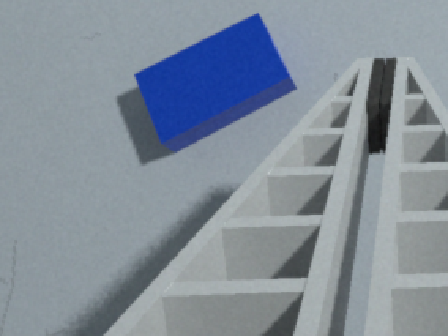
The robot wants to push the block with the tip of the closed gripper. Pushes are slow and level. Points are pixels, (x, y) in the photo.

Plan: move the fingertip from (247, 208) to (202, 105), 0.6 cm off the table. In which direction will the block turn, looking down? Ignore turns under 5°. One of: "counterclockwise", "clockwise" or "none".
clockwise
